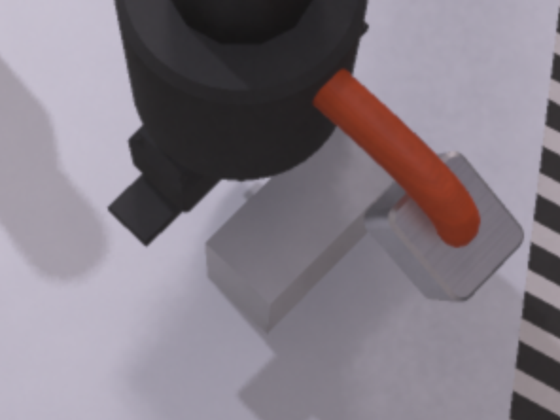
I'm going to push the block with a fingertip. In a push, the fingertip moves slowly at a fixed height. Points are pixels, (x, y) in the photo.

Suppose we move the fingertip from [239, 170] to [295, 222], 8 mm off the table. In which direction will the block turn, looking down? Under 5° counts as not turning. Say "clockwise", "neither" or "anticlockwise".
neither
